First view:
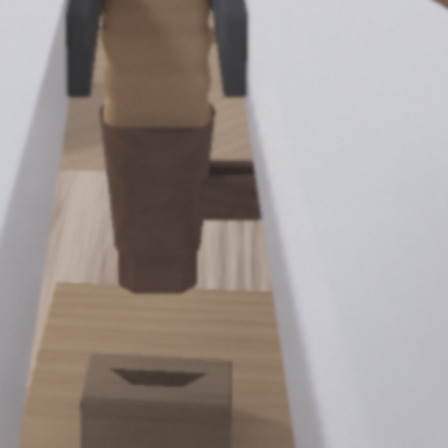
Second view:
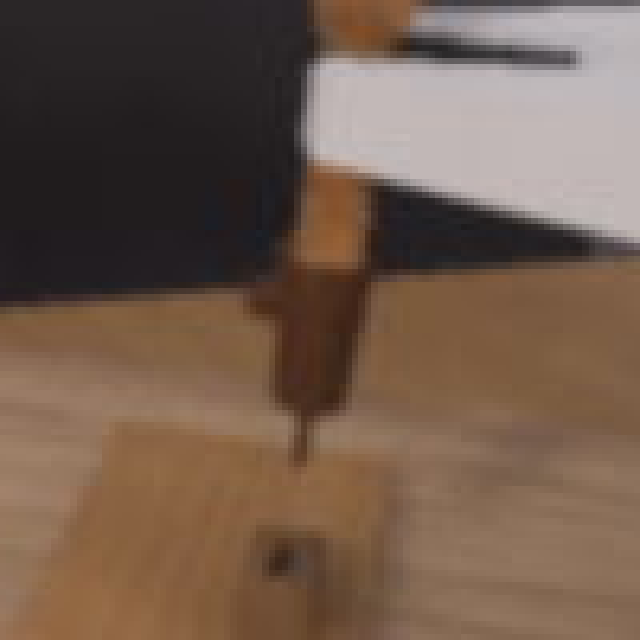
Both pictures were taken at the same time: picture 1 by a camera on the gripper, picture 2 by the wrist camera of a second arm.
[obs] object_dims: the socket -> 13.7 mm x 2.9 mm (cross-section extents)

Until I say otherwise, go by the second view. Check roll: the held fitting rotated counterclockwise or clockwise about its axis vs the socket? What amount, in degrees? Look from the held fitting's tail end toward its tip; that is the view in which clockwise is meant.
4.1 degrees counterclockwise

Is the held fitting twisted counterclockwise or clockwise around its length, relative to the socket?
Counterclockwise

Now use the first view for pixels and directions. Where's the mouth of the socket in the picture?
(157, 378)

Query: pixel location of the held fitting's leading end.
(157, 290)

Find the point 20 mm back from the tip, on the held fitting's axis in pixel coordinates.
(157, 153)

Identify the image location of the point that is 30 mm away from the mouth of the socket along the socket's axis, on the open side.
(157, 178)

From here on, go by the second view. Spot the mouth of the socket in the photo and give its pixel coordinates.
(283, 558)

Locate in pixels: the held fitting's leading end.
(300, 455)

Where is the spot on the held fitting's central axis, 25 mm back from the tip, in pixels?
(328, 256)

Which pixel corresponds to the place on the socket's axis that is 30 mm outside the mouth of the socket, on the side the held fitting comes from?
(315, 327)

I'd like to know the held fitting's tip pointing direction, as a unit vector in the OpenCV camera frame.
[-0.07, 0.89, 0.44]

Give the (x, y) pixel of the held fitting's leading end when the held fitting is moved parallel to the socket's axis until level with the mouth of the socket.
(286, 558)

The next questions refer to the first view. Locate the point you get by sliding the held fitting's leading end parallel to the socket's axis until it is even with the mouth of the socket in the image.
(157, 379)

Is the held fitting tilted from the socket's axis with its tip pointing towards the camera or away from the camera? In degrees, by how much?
0.0 degrees
